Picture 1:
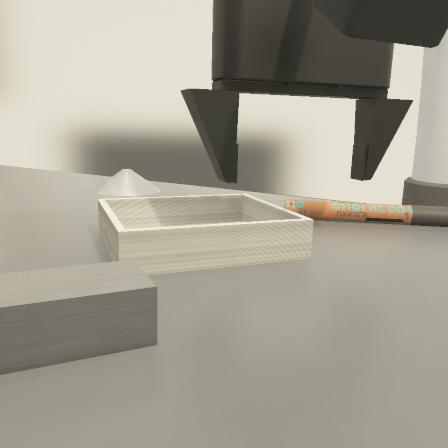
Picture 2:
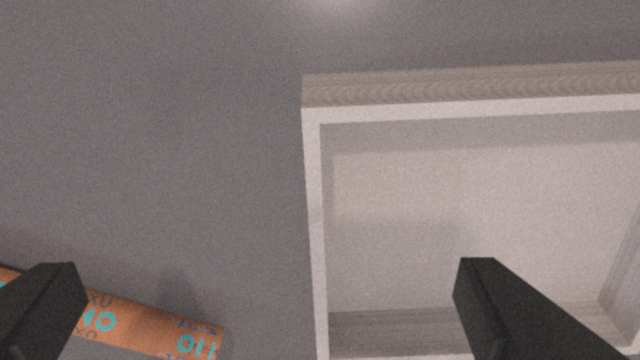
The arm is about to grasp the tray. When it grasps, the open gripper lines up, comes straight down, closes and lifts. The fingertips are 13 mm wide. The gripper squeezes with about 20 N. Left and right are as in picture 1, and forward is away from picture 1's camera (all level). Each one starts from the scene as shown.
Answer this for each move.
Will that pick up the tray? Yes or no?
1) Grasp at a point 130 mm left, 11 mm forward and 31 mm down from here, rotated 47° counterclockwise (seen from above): No
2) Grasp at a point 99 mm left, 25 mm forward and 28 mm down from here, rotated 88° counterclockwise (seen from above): Yes
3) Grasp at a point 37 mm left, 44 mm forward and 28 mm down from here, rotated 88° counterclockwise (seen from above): Yes
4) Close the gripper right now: No
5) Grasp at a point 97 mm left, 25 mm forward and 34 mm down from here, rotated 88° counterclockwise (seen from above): Yes
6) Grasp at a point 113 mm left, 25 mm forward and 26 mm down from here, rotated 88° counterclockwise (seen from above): Yes
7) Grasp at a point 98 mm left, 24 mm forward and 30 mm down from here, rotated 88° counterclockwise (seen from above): Yes
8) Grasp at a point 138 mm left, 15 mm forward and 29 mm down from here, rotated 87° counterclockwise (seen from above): No
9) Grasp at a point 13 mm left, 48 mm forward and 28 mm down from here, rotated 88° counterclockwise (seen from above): No
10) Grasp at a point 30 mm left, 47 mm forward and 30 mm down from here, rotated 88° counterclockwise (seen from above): No
